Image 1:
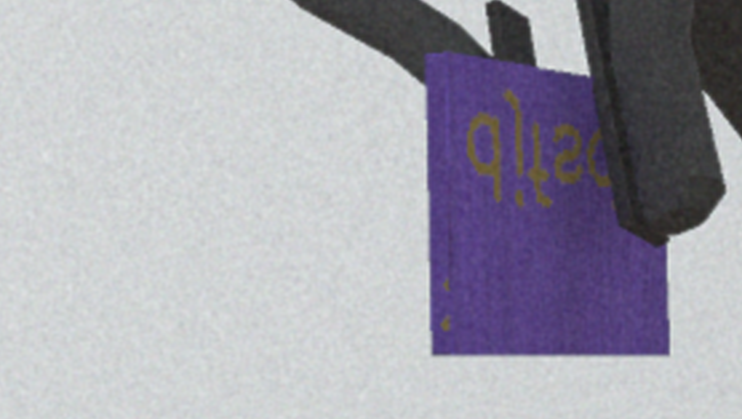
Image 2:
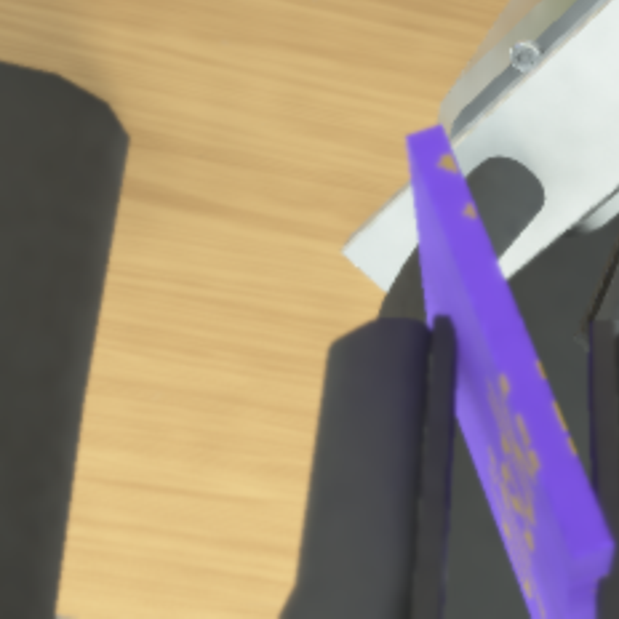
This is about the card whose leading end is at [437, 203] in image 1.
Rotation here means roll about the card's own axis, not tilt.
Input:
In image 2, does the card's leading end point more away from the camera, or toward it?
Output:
away

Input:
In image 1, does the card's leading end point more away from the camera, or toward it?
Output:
toward

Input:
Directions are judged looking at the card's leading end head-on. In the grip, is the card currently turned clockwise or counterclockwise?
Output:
clockwise

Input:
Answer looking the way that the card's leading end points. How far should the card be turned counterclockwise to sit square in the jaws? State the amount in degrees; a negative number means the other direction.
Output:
-22
